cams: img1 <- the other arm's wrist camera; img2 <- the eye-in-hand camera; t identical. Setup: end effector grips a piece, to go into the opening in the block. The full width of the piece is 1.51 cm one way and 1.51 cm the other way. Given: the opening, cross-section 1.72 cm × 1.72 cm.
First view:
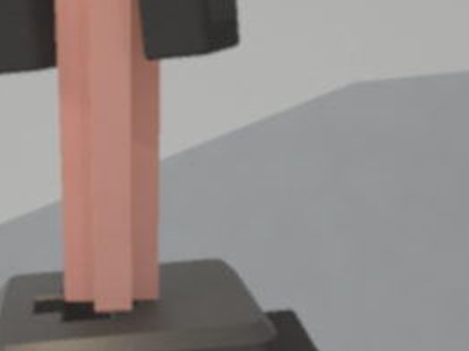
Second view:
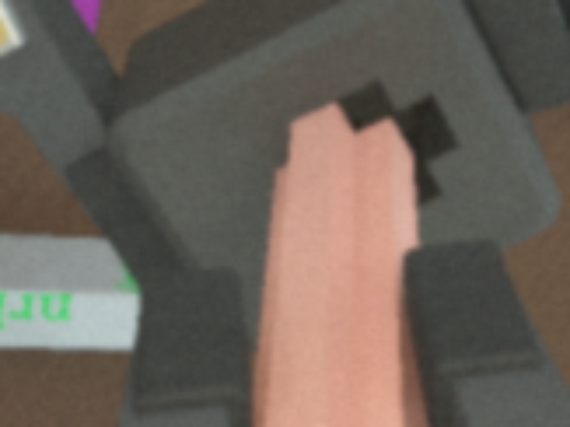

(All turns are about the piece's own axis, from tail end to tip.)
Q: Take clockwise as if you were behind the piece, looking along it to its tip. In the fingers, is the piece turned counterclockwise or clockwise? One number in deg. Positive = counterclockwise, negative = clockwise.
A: 24
